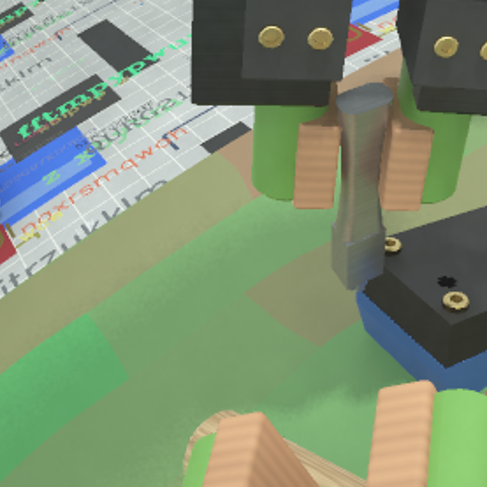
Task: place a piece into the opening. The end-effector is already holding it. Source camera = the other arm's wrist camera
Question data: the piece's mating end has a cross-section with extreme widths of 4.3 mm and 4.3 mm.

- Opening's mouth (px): (447, 282)
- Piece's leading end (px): (357, 284)
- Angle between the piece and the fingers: 16°
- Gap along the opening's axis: 3.9 mm
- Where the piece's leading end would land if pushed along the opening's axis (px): (356, 298)
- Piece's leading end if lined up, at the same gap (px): (448, 269)

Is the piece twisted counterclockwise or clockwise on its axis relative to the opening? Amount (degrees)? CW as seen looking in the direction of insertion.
Hard to tell from this view: probably between 26° clockwise and 16° counterclockwise. I'd look again from closer, or from another side.

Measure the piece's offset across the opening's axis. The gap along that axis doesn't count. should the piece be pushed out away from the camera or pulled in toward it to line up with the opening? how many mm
pushed out away from the camera, 9.7 mm

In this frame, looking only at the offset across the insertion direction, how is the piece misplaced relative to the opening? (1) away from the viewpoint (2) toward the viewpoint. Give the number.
2

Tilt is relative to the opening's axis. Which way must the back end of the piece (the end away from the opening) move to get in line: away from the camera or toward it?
Away from the camera

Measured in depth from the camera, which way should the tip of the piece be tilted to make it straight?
Toward the camera

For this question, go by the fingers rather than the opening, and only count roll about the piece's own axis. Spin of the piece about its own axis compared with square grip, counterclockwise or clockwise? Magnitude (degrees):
Can't tell exactly from this view: probably between 12° counterclockwise and 53° counterclockwise. A closer look or another angle would help.

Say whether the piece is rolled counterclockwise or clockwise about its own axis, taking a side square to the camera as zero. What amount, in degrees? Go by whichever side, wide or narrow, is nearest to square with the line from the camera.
Can't tell exactly from this view: probably between 1° clockwise and 41° counterclockwise. A closer look or another angle would help.

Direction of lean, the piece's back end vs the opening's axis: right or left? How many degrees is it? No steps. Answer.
Right, 1°
